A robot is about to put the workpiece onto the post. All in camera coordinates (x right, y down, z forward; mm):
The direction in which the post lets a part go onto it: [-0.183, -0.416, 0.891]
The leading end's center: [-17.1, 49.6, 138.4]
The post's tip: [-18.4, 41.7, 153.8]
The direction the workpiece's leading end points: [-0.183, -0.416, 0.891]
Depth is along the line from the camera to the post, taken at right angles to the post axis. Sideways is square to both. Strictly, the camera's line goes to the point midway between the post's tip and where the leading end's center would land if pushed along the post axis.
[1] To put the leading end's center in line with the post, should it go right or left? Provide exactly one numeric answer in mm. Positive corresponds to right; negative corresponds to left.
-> 1.8
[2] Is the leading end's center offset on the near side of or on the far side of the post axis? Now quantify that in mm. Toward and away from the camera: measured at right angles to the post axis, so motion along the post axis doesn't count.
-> Far side, 0.6 mm
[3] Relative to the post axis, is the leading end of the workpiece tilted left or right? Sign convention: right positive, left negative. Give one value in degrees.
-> 0
